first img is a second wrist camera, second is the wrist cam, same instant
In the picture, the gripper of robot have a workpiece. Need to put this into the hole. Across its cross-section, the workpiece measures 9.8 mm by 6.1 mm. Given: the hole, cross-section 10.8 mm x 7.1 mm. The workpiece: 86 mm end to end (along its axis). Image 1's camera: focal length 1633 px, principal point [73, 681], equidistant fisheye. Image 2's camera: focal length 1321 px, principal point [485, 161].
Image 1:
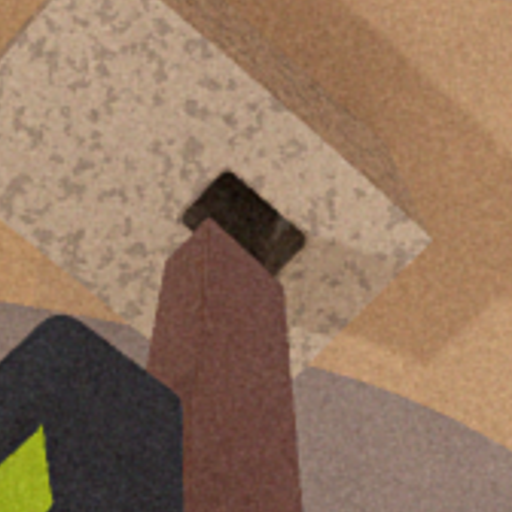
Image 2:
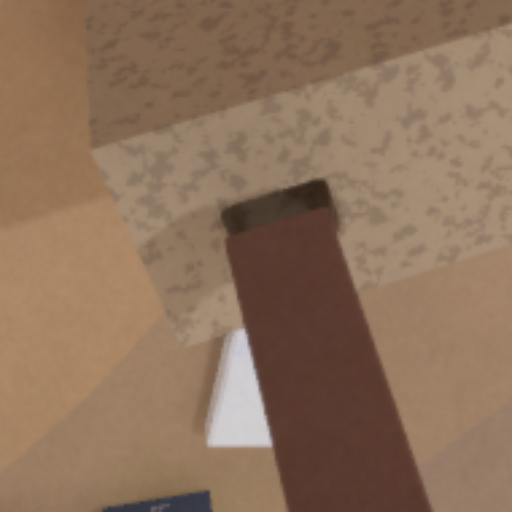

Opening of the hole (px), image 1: [244, 230]
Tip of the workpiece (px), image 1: [224, 275]
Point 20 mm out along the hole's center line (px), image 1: [249, 293]
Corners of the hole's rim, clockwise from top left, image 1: [226, 167], [311, 240], [261, 292], [177, 221]
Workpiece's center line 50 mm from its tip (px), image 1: [216, 477]
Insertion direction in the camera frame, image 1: [0.07, -0.52, 0.85]
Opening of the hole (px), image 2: [282, 223]
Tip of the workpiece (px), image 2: [283, 246]
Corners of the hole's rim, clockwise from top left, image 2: [218, 212], [326, 179], [344, 233], [239, 266]
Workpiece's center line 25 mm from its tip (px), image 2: [340, 444]
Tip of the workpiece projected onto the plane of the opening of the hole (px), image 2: [273, 200]
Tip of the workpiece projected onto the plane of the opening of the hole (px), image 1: [223, 253]
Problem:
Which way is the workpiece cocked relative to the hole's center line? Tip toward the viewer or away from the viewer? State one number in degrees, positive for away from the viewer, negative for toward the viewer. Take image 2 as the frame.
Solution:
0
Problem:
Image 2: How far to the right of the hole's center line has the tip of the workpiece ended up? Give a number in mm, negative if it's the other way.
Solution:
-0.4
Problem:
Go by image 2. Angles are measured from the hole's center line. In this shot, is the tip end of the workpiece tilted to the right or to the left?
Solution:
It's tilted to the left.
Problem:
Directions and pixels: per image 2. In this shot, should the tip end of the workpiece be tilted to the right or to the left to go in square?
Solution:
It should be tilted to the right.
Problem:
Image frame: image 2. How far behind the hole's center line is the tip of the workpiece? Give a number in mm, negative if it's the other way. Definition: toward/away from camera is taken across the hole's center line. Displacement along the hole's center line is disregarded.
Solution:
-3.0
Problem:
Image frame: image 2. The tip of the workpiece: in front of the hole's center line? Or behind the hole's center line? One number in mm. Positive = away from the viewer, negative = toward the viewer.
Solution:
-3.0
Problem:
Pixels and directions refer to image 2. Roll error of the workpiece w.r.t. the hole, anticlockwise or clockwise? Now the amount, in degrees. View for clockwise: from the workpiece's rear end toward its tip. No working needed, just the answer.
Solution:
Clockwise, 2°
